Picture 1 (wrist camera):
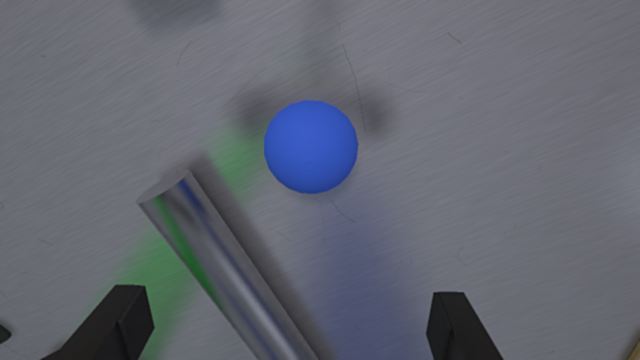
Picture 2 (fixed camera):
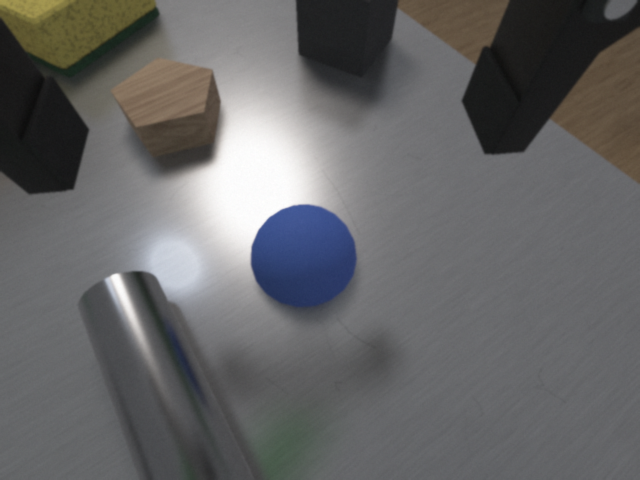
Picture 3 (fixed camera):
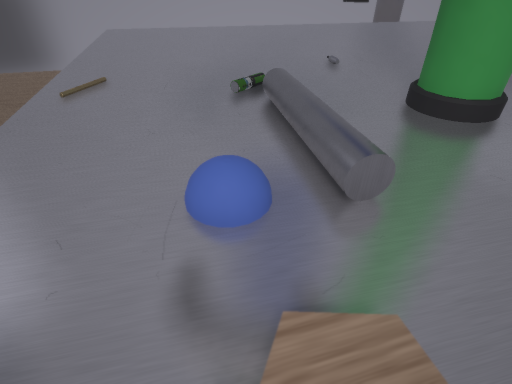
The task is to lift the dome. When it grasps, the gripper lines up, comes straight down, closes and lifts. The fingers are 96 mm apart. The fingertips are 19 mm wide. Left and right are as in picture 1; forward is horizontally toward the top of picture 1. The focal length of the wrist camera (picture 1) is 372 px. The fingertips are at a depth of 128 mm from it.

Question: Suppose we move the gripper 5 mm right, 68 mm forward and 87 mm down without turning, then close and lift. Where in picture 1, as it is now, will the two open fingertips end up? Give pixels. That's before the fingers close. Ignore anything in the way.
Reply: (209, 66) and (410, 70)

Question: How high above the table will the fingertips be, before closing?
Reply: 18 mm

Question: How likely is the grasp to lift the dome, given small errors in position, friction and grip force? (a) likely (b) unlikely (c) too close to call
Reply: b
